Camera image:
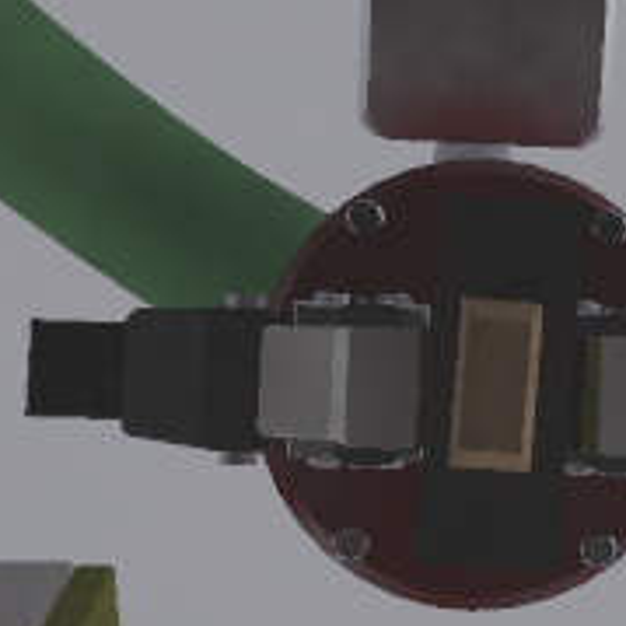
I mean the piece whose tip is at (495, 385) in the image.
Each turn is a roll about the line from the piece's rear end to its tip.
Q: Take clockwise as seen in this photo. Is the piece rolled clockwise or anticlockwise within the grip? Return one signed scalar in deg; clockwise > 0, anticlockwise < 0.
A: +2
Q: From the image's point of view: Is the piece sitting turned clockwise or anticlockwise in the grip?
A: clockwise
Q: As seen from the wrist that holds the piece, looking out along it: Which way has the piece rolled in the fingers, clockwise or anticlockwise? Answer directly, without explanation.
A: anticlockwise
